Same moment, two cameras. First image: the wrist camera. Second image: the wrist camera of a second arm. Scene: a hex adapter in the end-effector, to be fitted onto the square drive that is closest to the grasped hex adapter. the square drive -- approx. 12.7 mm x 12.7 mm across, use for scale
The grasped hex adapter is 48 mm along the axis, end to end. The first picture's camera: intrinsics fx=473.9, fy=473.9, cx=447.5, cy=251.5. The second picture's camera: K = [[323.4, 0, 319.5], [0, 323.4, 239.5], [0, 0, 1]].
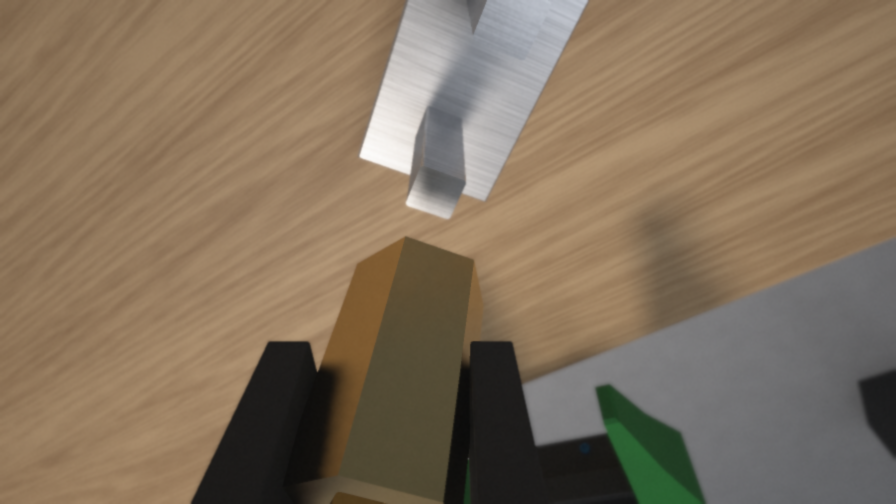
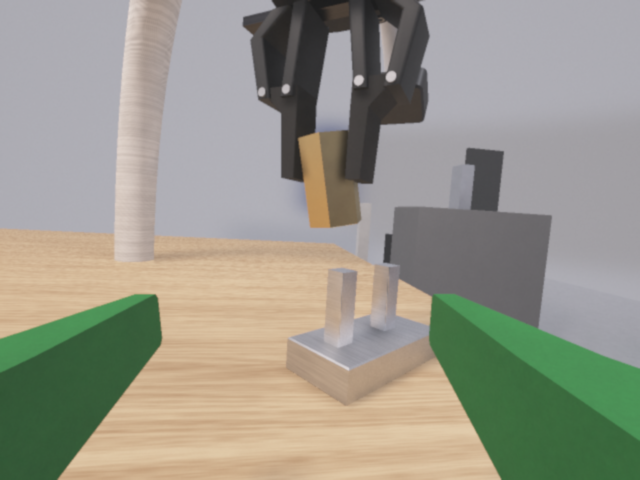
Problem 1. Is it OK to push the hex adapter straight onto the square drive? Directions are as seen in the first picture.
Not yet. Tilt the hex adapter's back end 7° right and 9° towards the camera, pivoting on its leading end. Move the hex adapter 2.2 mm right and 8.3 mm towards the camera. Then guide it straight on.
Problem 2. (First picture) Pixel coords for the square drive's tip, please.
(435, 193)
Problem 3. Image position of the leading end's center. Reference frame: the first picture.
(421, 283)
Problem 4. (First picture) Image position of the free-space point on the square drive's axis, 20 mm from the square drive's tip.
(434, 236)
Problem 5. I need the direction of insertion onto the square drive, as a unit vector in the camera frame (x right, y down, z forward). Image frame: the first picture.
[0.00, -0.60, 0.80]
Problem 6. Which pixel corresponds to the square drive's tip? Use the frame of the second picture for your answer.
(342, 270)
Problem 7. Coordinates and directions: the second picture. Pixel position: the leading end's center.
(336, 223)
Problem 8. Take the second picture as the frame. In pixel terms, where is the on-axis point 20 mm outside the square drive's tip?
(345, 236)
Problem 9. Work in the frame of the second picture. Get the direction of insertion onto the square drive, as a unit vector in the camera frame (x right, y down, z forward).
[-0.06, 0.99, 0.09]
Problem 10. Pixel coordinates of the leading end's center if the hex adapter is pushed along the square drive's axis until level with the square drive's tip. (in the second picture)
(333, 271)
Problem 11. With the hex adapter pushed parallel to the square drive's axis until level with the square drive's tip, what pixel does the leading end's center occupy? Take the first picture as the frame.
(426, 219)
